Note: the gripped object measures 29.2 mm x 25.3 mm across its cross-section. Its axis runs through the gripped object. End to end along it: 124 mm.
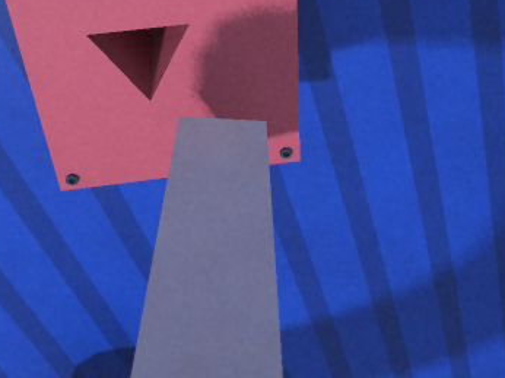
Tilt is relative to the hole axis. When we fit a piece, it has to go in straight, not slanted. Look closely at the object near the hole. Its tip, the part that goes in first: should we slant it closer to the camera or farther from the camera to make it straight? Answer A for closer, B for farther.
A
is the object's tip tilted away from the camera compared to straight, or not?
yes
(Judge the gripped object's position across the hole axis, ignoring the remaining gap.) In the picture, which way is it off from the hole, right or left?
right
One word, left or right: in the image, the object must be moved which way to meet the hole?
left
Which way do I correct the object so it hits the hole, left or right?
left
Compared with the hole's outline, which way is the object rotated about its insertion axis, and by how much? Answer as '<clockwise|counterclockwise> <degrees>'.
clockwise 8
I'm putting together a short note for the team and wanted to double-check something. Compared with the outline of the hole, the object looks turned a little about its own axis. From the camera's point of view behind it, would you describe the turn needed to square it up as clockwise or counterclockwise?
Counterclockwise
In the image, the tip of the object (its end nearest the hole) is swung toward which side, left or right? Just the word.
right
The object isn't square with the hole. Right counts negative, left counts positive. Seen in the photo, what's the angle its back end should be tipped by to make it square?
-7°
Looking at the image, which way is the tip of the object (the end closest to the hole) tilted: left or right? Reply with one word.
right
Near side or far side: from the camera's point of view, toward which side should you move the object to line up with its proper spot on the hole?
Near side
